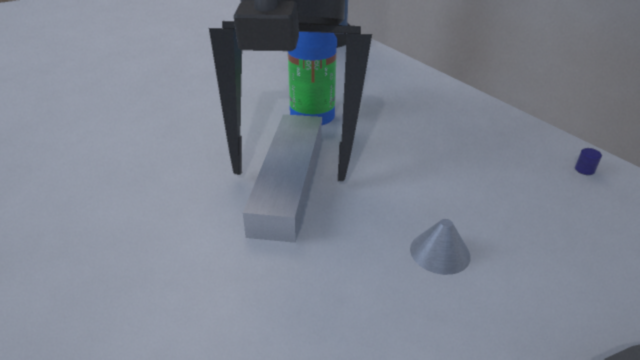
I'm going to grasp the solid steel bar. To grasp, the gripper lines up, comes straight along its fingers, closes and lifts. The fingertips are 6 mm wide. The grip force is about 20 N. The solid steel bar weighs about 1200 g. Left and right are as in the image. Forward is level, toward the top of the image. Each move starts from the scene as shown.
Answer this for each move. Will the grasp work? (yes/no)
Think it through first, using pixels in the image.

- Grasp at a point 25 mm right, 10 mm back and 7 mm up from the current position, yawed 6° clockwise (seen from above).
Open fingertips: (269, 171) and (367, 184)
Their height above the table: 14 mm
Way in: a finger hits the solid steel bar at (270, 156).
Answer: no

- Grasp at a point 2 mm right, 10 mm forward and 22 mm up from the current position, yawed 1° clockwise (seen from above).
Open fingertips: (242, 147) and (339, 153)
Their height above the table: 30 mm
Way in: clear.
Between the pads: nothing. They close 3 mm short of it.
Answer: no

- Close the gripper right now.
Open fingertips: (241, 174) and (337, 180)
Their height above the table: 7 mm
Way in: clear.
The fingers overlap it by 21 mm from their tips.
Width at the pads: 39 mm
Once gripped, the pads press on it head-on.
Weight: about 1200 g
Center of mass: (288, 169)
The pads can hold that.
Answer: yes

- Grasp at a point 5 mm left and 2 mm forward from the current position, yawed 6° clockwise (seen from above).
Open fingertips: (237, 169) and (330, 181)
Their height above the table: 8 mm
Way in: clear.
The fingers overlap it by 20 mm from their tips.
Width at the pads: 40 mm
Once gripped, the pads press on it head-on.
Weight: about 1200 g
Center of mass: (288, 169)
The pads can hold that.
Answer: yes

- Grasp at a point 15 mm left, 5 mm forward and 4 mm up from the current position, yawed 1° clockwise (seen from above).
Open fingertips: (225, 166) and (321, 173)
Their height above the table: 12 mm
Way in: clear.
The fingers overlap it by 16 mm from their tips.
Width at the pads: 39 mm
Once gripped, the pads press on it head-on.
Weight: about 1200 g
Center of mass: (288, 169)
The pads can hold that.
Answer: yes
